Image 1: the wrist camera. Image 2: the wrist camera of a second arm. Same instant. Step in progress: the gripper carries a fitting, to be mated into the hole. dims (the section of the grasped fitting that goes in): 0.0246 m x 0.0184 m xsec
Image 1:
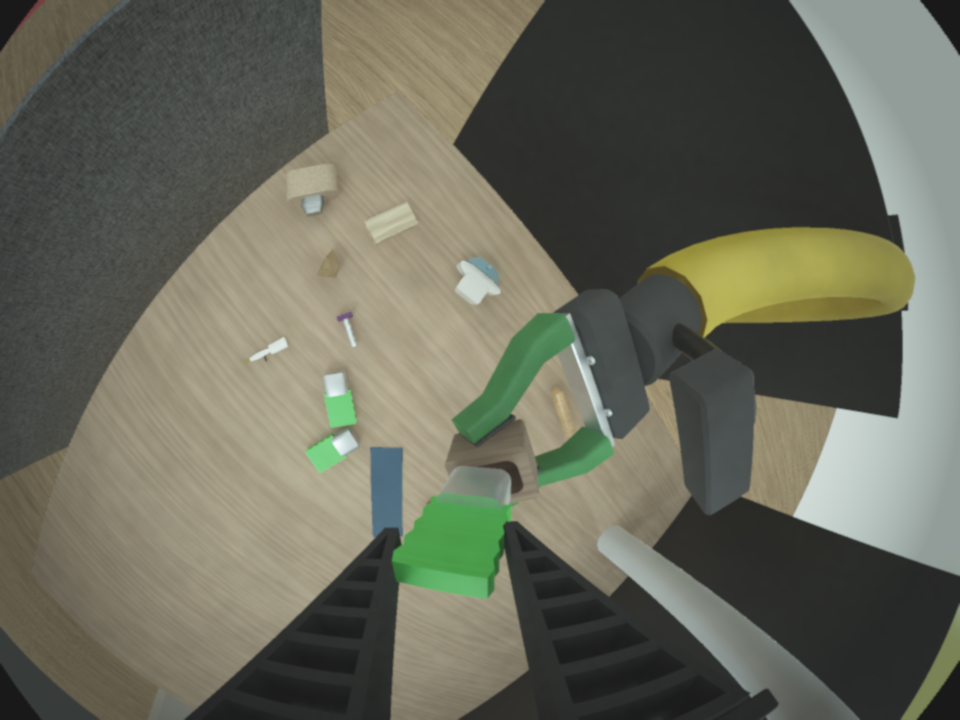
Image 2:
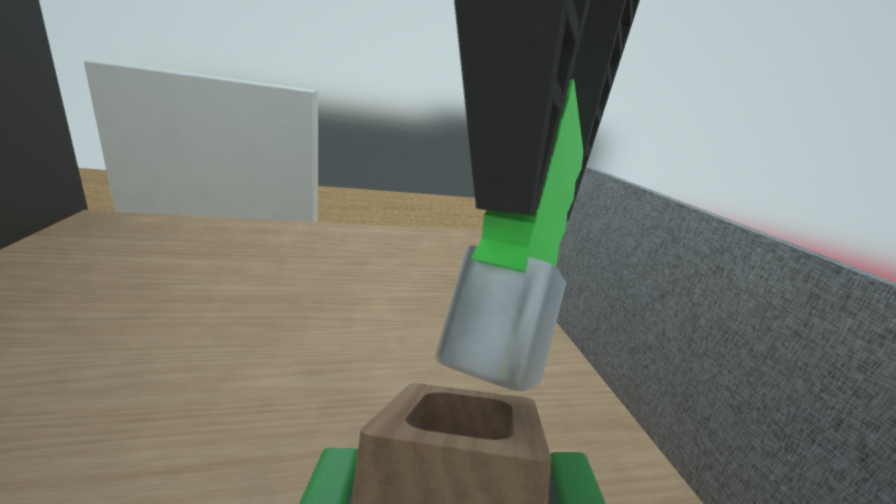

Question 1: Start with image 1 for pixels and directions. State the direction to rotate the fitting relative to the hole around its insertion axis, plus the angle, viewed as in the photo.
counterclockwise, 15.7°
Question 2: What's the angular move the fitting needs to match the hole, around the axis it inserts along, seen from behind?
15.7 degrees counterclockwise
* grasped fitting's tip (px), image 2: (489, 373)
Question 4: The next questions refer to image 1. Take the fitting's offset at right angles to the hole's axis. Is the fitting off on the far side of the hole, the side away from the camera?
No
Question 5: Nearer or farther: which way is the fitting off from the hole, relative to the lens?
Nearer
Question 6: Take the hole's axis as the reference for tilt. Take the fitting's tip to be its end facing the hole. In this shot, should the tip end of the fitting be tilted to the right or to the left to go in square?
It should be tilted to the left.
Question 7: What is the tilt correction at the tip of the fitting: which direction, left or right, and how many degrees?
Left, 7.7°
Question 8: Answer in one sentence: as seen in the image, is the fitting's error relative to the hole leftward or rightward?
Its error is leftward.
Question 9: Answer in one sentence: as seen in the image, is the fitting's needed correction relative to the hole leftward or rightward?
Its needed correction is rightward.
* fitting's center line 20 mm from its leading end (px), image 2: (515, 278)
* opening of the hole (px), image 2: (463, 412)
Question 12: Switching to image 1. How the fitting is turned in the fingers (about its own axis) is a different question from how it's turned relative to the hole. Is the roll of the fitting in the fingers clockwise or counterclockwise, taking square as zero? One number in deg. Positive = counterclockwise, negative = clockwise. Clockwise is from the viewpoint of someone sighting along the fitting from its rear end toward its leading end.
-1.2
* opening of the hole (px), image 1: (492, 481)
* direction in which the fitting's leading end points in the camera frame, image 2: [-0.28, 0.95, -0.15]
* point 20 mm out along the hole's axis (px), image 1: (489, 512)
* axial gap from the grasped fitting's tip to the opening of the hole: 7.3 mm
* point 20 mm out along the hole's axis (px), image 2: (473, 308)
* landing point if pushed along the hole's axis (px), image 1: (483, 475)
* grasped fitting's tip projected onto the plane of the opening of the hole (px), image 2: (486, 410)
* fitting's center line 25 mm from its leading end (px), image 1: (467, 519)
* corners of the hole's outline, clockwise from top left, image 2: (428, 390), (511, 401), (515, 443), (398, 426)
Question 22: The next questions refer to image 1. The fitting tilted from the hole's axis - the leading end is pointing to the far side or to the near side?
far side
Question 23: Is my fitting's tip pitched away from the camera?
Yes.
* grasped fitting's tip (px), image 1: (481, 485)
